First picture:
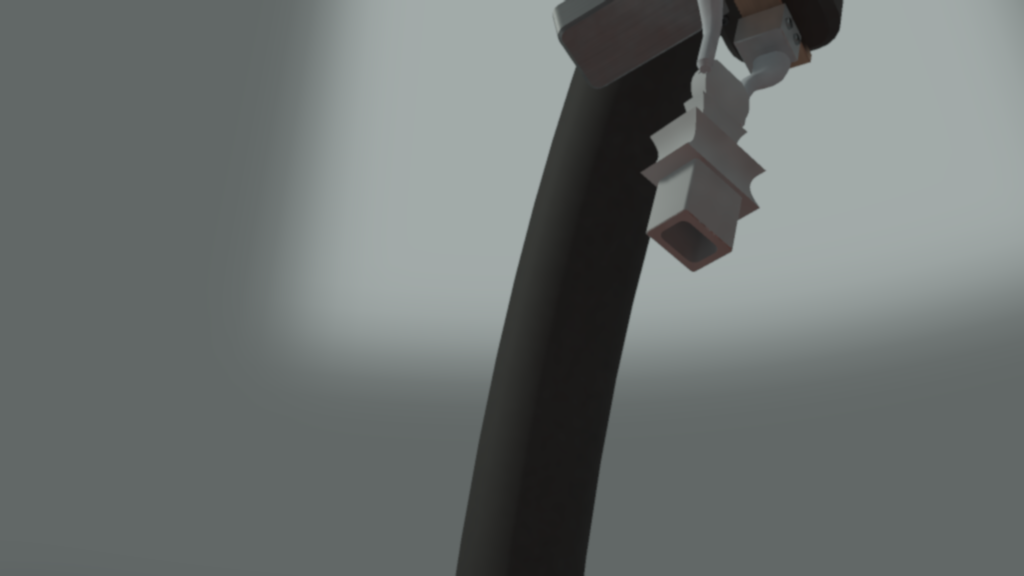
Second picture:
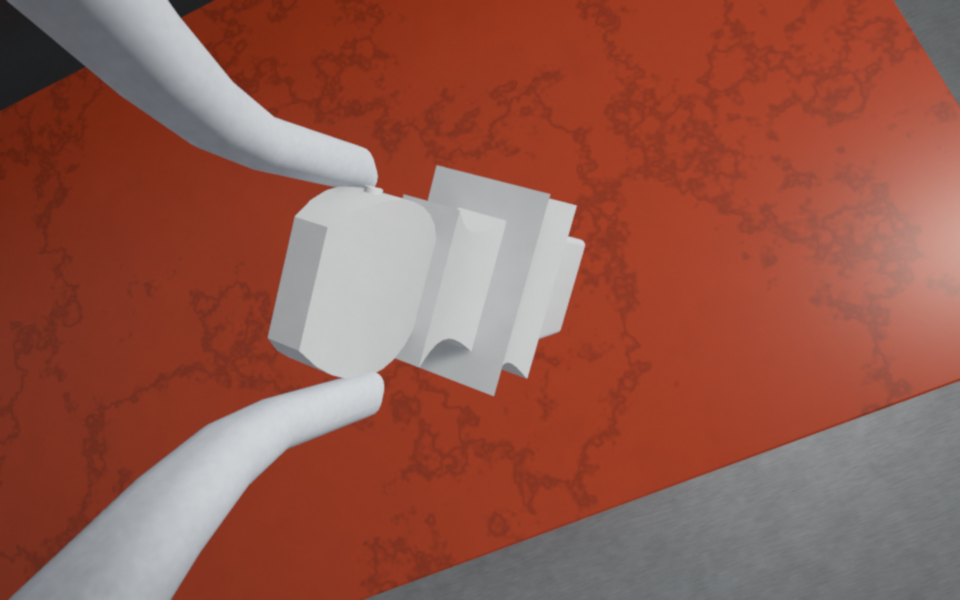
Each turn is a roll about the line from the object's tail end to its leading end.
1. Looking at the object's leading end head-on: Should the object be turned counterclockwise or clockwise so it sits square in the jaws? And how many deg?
17.9° clockwise
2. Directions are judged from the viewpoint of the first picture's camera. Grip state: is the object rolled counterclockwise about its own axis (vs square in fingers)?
Yes
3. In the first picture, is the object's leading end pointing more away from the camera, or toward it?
Toward
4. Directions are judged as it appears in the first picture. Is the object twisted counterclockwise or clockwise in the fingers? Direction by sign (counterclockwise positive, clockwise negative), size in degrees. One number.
17.9
